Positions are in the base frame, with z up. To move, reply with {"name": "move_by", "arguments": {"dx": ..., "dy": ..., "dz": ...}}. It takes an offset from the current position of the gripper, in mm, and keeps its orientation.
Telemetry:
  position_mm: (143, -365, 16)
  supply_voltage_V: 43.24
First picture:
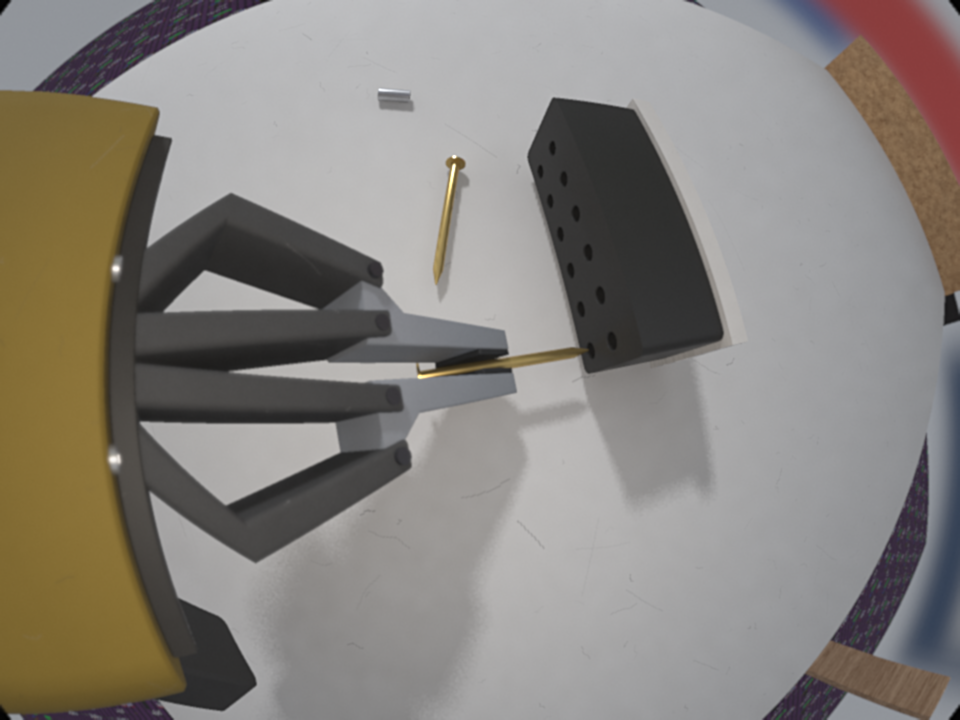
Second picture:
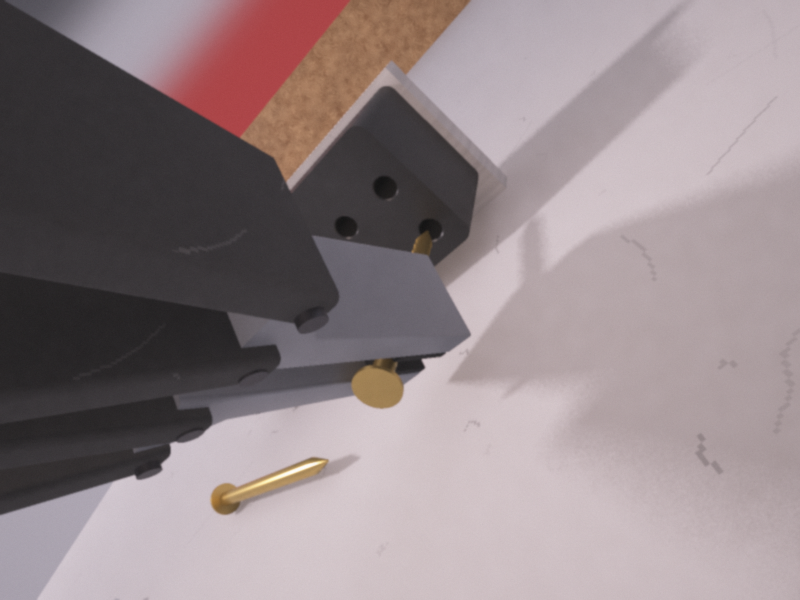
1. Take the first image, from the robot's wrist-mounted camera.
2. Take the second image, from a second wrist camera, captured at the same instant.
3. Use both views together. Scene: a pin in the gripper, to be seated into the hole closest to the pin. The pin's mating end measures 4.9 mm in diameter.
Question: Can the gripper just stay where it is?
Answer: {"name": "move_by", "arguments": {"dx": 0, "dy": 0, "dz": 0}}
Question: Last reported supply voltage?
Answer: 43.24 V
